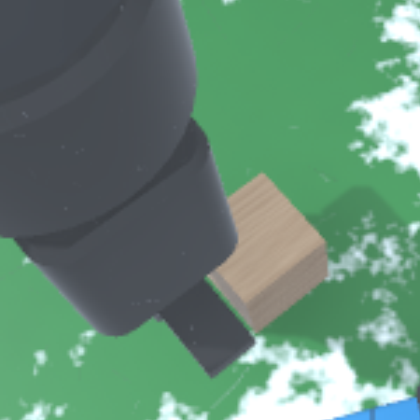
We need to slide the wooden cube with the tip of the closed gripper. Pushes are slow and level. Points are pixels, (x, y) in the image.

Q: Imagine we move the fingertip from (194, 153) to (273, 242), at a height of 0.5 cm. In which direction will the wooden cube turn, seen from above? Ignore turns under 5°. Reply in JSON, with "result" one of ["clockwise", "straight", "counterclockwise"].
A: {"result": "clockwise"}
